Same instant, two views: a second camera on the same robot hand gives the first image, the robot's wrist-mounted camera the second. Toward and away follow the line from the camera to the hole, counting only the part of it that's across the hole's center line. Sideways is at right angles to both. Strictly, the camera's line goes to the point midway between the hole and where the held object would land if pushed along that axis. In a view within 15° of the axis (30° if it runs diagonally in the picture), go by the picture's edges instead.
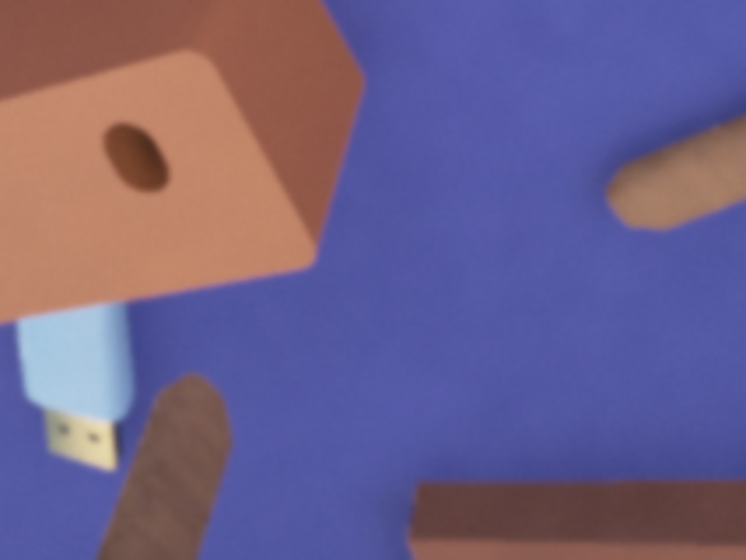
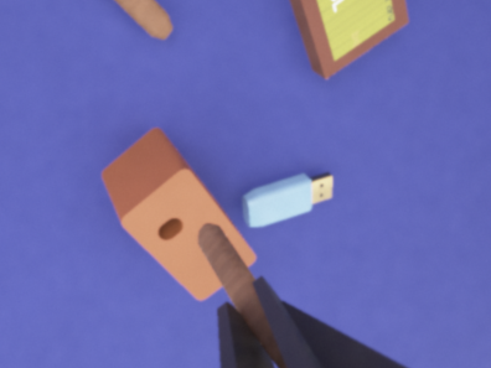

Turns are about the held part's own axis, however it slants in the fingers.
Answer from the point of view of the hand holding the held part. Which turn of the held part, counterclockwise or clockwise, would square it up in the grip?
Clockwise

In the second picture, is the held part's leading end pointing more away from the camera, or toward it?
Away

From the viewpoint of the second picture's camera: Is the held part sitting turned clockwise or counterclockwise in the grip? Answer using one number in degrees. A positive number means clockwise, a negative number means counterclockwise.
-16

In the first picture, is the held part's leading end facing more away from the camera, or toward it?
Away
